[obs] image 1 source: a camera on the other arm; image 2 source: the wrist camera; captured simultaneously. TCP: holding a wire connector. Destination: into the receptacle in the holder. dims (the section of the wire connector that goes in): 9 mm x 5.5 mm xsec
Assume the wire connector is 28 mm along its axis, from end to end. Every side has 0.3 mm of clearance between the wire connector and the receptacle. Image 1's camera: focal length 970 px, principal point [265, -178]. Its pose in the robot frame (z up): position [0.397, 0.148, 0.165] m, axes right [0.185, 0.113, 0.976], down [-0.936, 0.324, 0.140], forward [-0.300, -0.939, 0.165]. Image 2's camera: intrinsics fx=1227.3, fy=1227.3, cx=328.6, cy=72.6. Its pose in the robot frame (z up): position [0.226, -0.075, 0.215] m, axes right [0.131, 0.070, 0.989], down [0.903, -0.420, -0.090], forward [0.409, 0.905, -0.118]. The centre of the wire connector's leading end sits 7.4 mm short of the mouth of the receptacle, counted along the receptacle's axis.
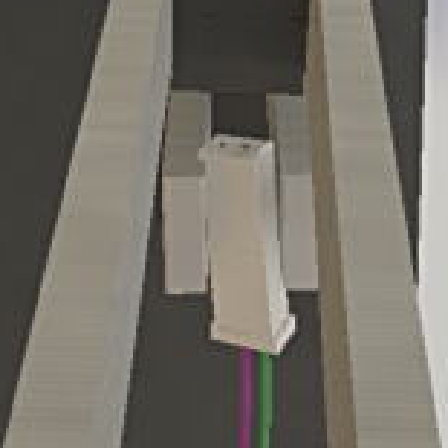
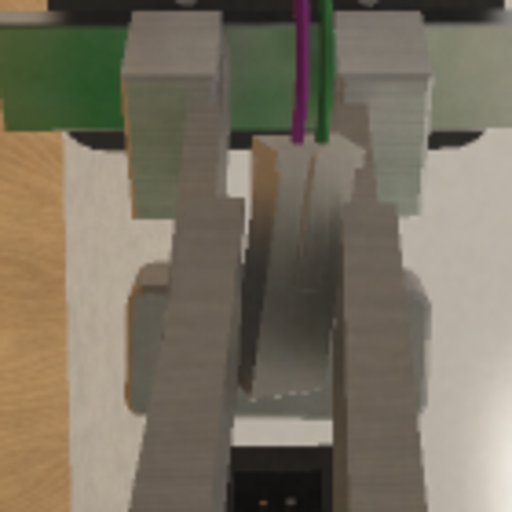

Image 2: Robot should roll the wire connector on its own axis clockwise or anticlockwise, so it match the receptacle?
clockwise
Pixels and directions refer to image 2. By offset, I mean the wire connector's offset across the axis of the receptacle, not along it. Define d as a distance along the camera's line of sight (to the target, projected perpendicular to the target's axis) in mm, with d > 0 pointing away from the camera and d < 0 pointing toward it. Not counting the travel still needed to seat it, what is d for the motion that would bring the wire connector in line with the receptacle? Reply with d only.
-8.7
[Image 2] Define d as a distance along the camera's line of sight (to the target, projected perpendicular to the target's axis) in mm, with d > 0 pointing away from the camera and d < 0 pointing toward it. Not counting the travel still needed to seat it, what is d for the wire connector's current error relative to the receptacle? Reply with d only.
8.7
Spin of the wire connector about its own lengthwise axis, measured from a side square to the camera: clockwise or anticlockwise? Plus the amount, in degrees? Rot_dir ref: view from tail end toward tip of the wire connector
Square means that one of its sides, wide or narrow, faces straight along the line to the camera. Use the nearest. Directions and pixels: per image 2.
30° anticlockwise
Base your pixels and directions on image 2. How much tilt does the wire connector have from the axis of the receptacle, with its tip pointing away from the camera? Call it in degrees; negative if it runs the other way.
-12
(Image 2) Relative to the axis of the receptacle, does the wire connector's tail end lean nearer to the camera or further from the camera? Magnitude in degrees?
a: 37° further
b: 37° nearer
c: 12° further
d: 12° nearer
c
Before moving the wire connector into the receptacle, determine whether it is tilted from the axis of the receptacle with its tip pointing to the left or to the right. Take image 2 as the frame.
Left
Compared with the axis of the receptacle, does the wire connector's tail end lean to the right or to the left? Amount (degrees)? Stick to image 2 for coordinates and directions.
7° right
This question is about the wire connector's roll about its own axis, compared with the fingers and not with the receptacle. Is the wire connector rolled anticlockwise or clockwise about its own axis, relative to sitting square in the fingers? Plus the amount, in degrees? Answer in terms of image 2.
28° anticlockwise
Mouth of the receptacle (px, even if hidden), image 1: [238, 65]
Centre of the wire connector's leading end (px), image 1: [235, 145]
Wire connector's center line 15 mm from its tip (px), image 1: [244, 245]
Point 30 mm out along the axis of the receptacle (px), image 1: [232, 232]
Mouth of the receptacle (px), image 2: [277, 491]
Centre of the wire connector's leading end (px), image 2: [276, 384]
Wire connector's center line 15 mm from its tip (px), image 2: [293, 259]
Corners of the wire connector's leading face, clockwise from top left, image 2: [229, 378], [300, 369], [322, 391], [250, 401]
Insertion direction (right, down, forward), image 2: [-0.01, 0.91, 0.42]
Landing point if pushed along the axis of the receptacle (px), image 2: [276, 436]
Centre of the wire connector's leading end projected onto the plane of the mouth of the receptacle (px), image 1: [236, 100]
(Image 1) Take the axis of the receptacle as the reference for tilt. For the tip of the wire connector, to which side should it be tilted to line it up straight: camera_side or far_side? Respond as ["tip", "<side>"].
["tip", "camera_side"]
